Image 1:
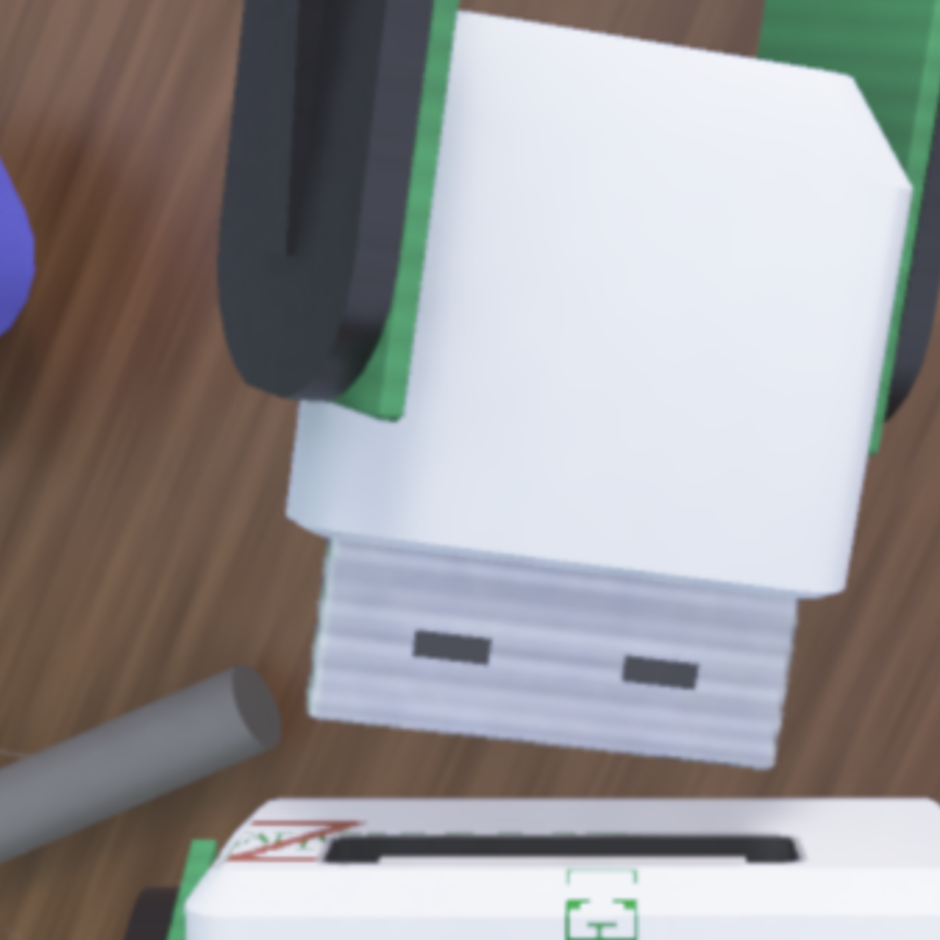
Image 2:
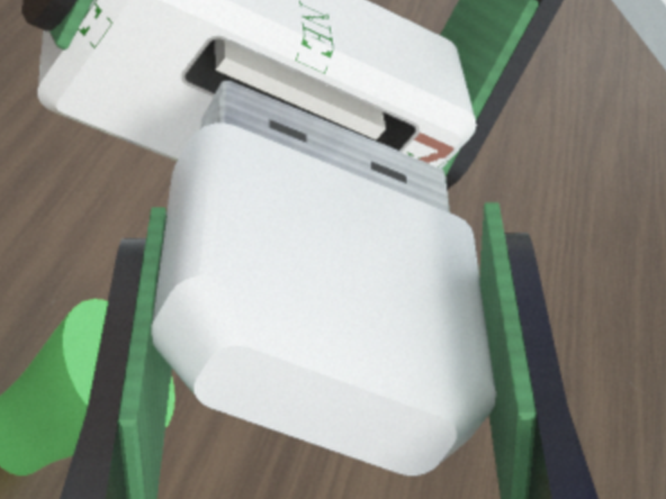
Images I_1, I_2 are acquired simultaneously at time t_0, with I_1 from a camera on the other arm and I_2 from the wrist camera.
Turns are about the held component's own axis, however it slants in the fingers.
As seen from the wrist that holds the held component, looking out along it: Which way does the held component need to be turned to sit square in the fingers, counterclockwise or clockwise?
Counterclockwise
